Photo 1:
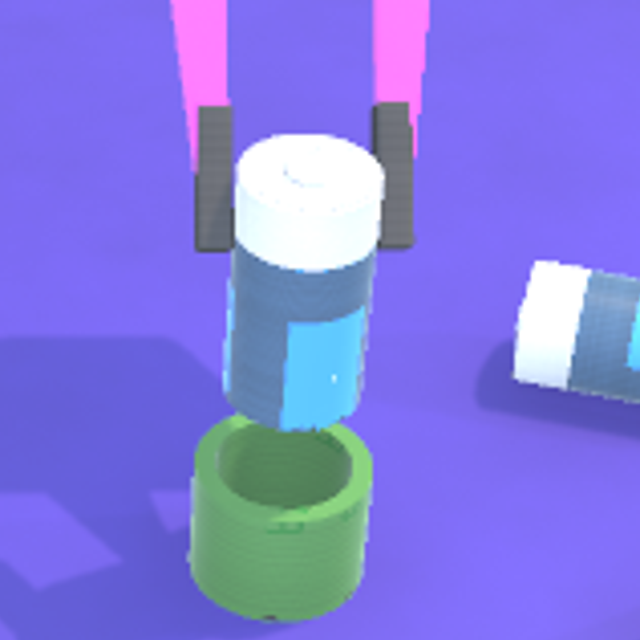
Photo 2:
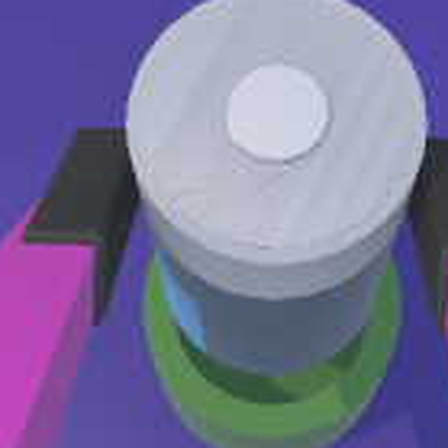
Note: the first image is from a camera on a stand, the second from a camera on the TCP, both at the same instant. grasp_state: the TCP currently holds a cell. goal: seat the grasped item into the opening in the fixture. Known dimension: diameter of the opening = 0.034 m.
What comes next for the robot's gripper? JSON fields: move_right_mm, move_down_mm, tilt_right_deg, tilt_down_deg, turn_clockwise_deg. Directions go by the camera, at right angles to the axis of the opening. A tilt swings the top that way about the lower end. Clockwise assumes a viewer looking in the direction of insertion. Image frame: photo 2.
{"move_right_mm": 0.4, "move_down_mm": -0.1, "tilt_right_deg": 0, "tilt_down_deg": 0, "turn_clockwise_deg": 0}
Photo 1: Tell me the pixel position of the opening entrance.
[284, 463]
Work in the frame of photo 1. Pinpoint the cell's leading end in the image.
[291, 388]
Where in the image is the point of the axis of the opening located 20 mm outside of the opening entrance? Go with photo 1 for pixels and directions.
[289, 398]
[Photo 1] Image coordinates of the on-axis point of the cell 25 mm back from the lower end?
[299, 303]
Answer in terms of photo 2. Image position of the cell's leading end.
[271, 264]
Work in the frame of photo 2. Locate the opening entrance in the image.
[272, 299]
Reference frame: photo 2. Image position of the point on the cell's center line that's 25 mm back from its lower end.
[273, 214]
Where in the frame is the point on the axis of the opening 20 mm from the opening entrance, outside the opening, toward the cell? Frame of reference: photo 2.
[274, 268]
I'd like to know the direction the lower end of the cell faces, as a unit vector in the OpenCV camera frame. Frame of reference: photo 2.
[-0.04, 0.49, 0.87]
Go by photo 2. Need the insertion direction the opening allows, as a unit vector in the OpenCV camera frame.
[-0.04, 0.49, 0.87]
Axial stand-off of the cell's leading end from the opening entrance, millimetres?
22.7 mm
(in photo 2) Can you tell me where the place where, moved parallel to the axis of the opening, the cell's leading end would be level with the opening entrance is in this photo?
[270, 300]
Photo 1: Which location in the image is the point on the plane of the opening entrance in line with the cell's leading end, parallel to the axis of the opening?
[285, 462]
